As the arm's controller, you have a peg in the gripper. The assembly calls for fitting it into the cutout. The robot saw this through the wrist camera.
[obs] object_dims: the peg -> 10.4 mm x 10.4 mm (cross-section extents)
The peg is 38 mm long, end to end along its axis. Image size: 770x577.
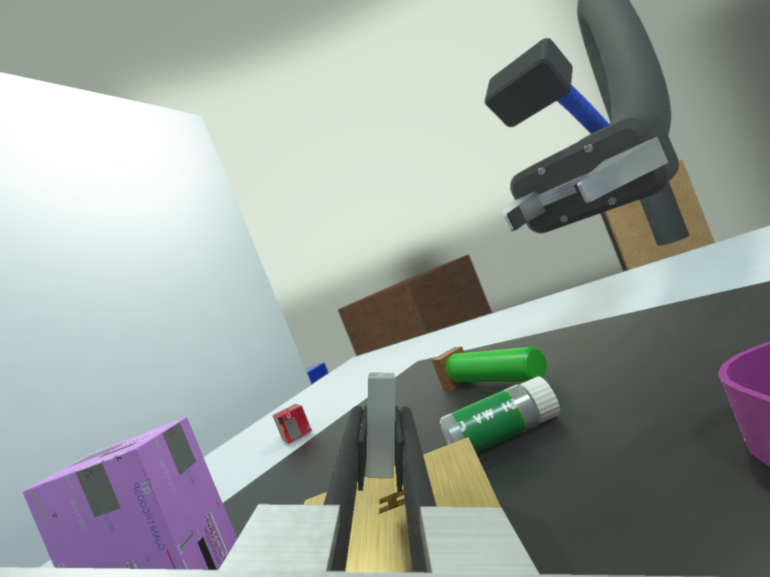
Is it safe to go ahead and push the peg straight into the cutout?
No. Tilt the peg's back end 23° left, pivoting on its tip. Twist it 2° clockwise, as seen from its back end. Then push it straight in.
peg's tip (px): (380, 473)
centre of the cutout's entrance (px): (391, 501)
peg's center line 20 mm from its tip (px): (381, 421)
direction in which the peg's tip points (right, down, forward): [-0.01, 1.00, -0.02]

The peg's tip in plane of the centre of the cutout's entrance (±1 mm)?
no
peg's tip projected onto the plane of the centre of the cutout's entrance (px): (391, 501)
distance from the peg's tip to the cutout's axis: 0 mm
